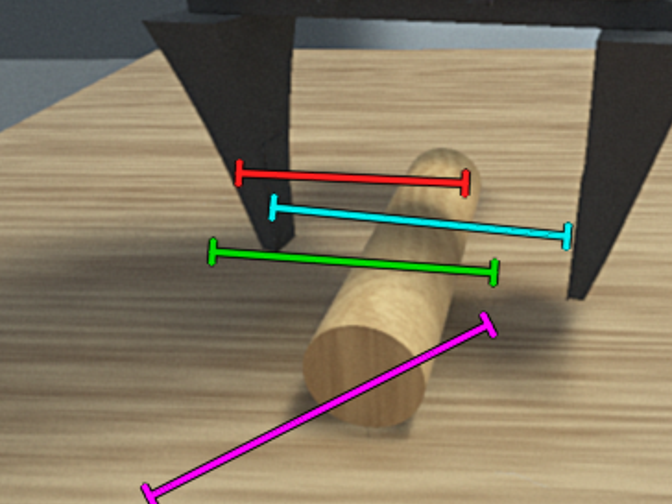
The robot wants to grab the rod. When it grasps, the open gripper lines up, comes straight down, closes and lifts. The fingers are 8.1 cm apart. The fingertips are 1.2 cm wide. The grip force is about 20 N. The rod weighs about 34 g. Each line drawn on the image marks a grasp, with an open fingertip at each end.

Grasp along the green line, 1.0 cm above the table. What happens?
It's held firmly, and lifts cleanly.
